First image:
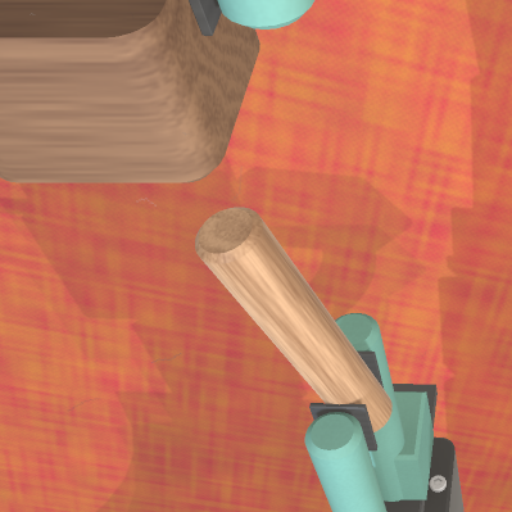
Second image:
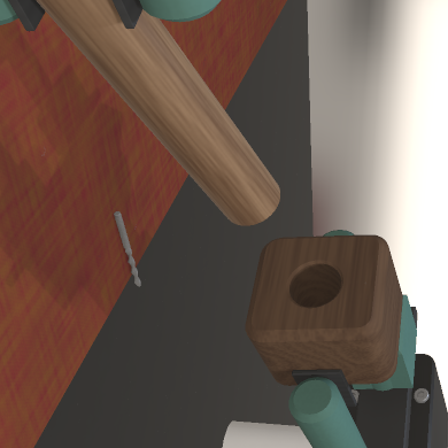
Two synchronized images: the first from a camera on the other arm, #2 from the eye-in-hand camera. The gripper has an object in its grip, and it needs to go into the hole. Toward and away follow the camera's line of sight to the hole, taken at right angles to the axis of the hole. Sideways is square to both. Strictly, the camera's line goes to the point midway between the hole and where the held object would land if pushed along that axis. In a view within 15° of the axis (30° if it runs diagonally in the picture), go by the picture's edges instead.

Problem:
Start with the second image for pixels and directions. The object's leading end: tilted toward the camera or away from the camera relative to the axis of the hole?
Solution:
away
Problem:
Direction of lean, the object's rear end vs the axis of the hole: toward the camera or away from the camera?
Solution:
toward
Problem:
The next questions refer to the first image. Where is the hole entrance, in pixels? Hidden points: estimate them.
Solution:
(145,109)
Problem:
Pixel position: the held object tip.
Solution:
(225,230)
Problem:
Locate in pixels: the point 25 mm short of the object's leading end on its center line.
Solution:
(288,310)
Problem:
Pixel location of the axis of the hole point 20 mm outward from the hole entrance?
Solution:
(196,211)
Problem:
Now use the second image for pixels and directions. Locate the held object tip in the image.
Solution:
(254,203)
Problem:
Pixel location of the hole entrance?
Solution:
(314,283)
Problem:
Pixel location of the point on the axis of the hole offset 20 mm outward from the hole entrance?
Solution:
(291,230)
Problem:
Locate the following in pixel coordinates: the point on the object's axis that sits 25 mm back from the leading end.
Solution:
(194,128)
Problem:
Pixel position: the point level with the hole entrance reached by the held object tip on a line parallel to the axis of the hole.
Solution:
(293,285)
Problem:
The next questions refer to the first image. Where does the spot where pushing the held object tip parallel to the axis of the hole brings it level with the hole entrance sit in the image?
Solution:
(157,86)
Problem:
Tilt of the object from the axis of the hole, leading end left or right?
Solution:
left
